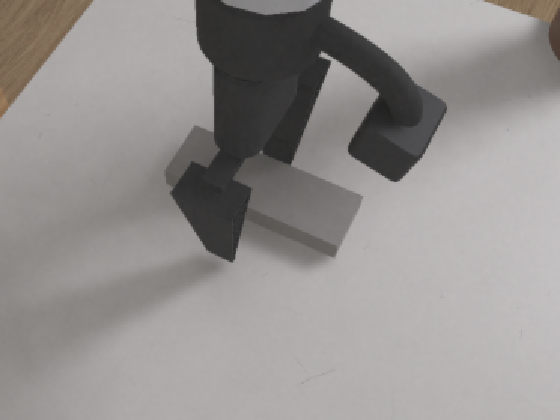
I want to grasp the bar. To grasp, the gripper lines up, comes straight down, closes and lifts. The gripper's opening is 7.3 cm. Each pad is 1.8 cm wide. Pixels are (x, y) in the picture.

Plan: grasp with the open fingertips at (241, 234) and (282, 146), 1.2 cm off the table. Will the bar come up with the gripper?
Yes.
